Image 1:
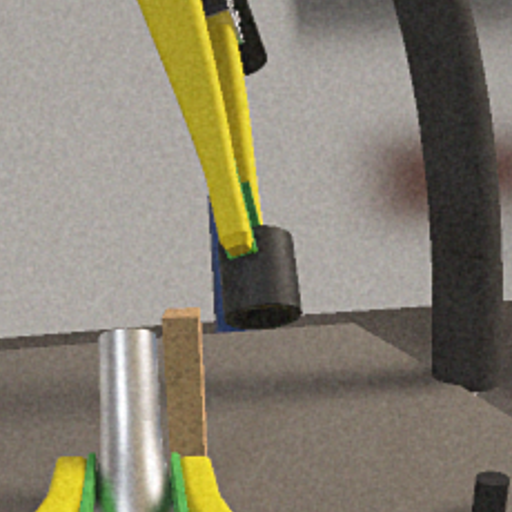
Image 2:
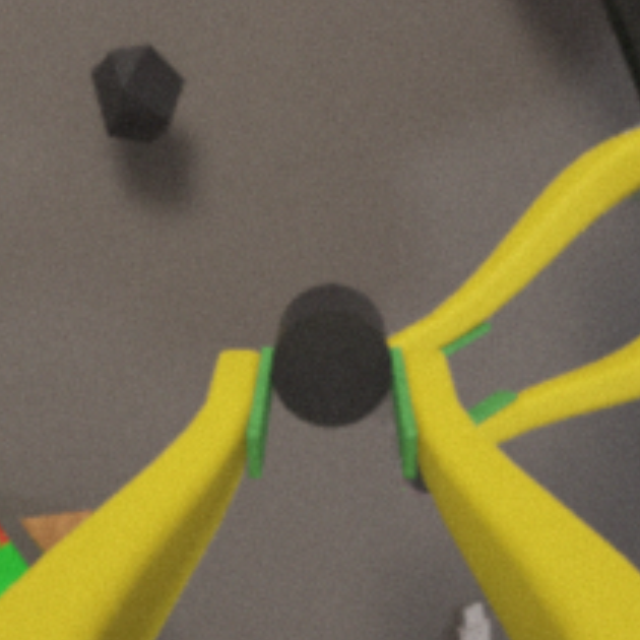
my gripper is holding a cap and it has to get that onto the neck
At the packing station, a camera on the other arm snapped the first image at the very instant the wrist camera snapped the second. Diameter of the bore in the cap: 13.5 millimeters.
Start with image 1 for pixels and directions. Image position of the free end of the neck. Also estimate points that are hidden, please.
(127, 336)
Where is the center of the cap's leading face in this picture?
(263, 318)
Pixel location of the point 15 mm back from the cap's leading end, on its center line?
(256, 255)
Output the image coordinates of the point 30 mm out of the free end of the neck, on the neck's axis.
(122, 208)
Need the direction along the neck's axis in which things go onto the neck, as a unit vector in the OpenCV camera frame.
[0.04, 0.96, -0.27]
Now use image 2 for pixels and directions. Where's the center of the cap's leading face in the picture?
(331, 336)
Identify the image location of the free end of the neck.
(430, 468)
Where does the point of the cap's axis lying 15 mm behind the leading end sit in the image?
(331, 363)
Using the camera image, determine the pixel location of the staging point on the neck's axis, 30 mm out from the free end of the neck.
(449, 549)
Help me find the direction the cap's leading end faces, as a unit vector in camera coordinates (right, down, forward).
[0.03, -0.14, 0.99]
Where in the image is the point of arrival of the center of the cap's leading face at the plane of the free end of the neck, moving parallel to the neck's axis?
(331, 328)
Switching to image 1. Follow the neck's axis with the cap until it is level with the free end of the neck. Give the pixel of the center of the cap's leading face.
(265, 340)
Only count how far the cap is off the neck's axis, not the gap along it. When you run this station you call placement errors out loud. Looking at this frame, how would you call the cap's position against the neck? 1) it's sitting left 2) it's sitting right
2
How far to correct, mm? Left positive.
29.2 mm
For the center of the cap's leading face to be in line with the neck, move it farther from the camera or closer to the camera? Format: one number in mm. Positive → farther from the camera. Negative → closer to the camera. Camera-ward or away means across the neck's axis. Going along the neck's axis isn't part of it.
-9.4
